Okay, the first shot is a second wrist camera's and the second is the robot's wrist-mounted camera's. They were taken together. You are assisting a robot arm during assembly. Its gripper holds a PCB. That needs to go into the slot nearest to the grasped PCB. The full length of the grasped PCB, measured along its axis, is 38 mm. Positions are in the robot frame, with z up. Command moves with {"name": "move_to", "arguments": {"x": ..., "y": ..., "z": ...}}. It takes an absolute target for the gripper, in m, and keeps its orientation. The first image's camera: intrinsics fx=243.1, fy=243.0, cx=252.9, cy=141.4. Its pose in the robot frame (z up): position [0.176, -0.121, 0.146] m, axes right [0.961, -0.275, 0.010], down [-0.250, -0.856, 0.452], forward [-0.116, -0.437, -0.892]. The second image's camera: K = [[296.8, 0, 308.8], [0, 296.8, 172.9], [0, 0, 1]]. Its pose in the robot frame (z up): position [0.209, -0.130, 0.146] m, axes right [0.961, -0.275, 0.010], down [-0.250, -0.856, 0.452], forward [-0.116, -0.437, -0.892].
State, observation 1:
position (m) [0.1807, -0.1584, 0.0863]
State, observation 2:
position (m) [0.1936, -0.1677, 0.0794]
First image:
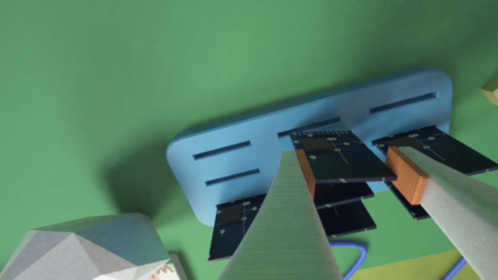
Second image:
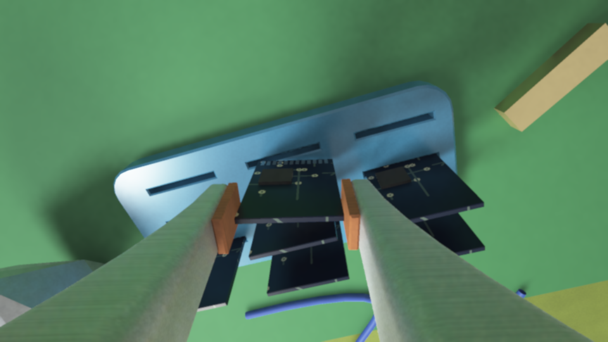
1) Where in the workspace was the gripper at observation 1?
[0.1807, -0.1584, 0.0863]

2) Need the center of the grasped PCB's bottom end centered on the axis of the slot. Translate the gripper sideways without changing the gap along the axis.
{"name": "move_to", "arguments": {"x": 0.1897, "y": -0.1650, "z": 0.0794}}
